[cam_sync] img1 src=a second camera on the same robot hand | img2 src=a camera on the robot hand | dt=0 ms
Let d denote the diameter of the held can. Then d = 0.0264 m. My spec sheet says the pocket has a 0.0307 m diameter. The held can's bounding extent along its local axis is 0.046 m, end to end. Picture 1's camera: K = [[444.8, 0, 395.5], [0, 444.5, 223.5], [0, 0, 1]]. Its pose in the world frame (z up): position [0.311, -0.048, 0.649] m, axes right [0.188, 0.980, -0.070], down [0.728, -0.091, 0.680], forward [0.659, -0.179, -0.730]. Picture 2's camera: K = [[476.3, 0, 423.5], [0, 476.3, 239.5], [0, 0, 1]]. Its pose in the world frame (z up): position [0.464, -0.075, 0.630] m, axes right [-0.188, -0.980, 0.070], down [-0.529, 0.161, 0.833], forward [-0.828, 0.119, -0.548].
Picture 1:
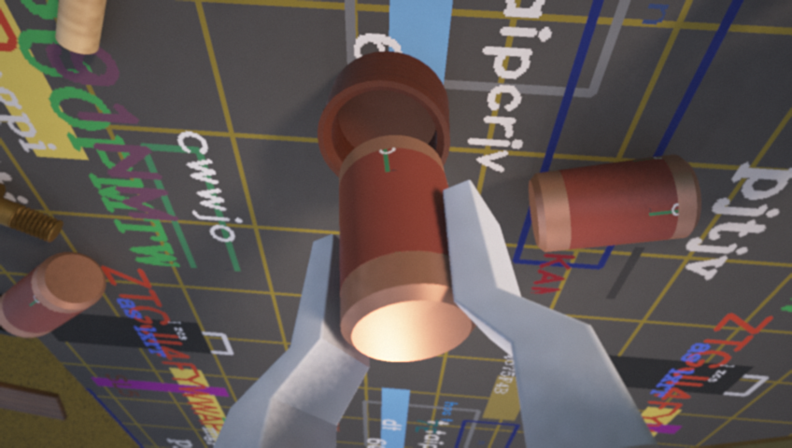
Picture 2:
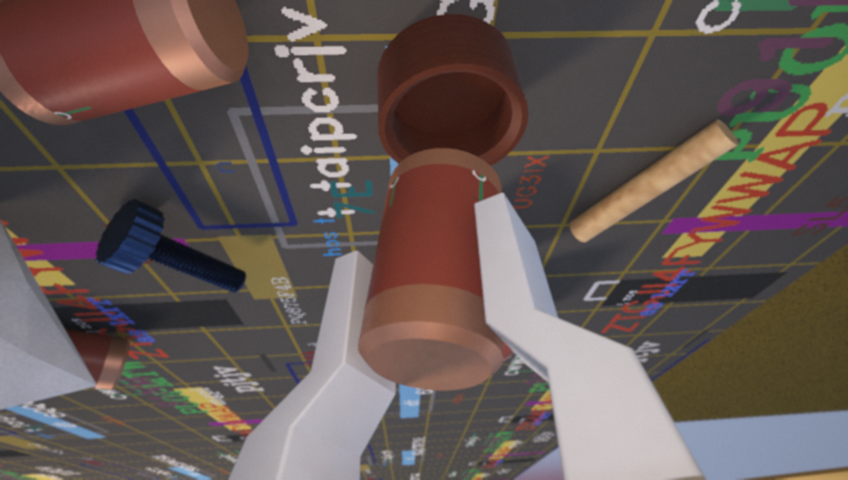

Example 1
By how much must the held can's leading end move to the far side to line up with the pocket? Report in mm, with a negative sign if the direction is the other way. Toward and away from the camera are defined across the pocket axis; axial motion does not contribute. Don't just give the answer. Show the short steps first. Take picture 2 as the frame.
Picture 2: leading end at [445, 185], pocket at [453, 127]
Picture 1: leading end at [390, 173], pocket at [383, 143]
Let g be the gap along the axis, d the offset away from picture 2's camera, and s the offset to the right in picture 2
s ≈ -3.8 mm
In picture 2 it looks 12.8 mm out along the axis: 0.69 g + 0.72 d + 0.02 s = 12.8
In picture 1 it looks 7.0 mm out along the axis: 0.55 g - 0.8 d + 0.25 s = 7.0
Solving: g = 16.9 mm, d = 1.7 mm
=> -1.7
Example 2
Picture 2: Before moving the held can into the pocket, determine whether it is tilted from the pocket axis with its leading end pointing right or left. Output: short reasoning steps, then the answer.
Leading end at [445, 185]
30 mm back along its center line: [435, 292]
If it were straight, that would be at [459, 298]
The difference has a component of 22.4 px left
At about 4.96 px/mm, that's 22.4 / 4.96 = 4.5 mm
Its rear end leans asin(4.5 / 30) = 9° that way, so its leading end points right
=> right
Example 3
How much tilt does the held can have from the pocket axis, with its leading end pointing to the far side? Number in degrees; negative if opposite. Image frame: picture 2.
6
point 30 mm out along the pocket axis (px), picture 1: [371, 212]
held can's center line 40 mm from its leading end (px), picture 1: [408, 307]
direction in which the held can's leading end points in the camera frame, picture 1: [-0.09, -0.73, 0.67]
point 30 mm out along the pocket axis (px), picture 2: [467, 224]
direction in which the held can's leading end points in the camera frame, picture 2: [0.09, -0.79, 0.61]
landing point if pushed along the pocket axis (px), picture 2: [439, 134]
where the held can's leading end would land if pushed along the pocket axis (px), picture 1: [395, 137]
